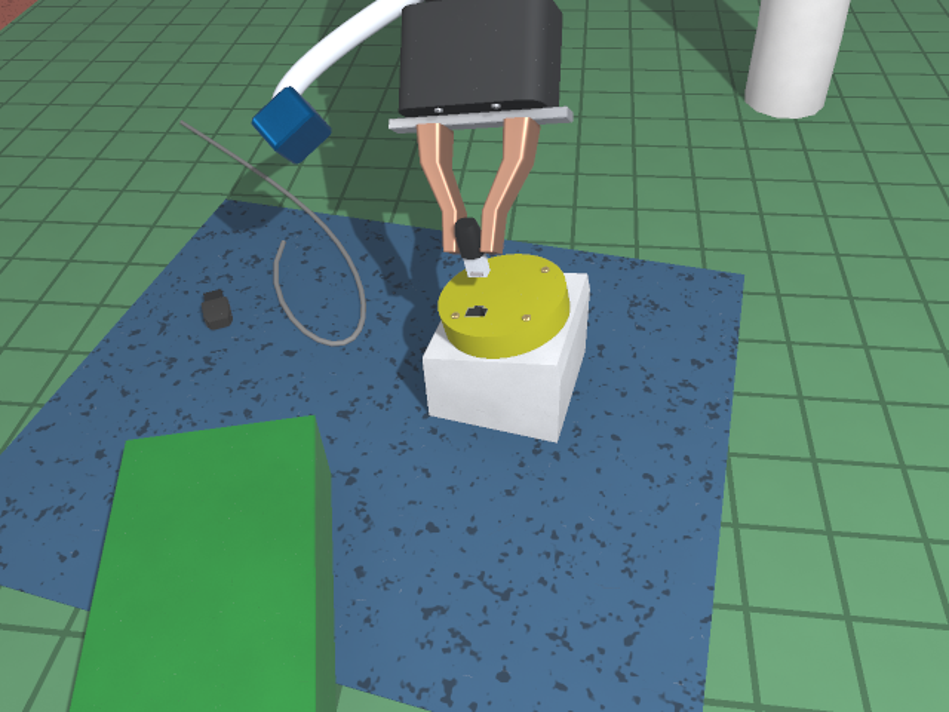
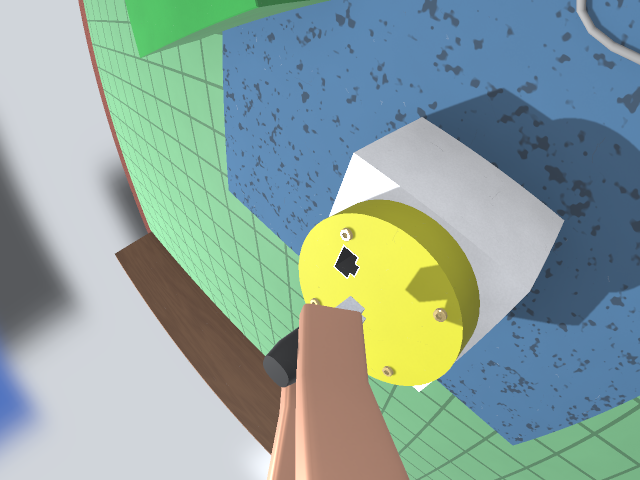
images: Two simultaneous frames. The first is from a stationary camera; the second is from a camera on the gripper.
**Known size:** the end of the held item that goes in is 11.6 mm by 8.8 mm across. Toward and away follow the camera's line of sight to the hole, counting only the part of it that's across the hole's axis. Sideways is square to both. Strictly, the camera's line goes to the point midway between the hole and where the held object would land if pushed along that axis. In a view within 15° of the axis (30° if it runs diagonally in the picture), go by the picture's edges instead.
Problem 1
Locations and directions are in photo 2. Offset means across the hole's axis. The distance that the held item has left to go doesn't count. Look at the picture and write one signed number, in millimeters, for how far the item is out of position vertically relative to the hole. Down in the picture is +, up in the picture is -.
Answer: +15.8 mm
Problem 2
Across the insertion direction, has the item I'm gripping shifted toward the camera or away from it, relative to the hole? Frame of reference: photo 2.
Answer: It has shifted toward the camera.
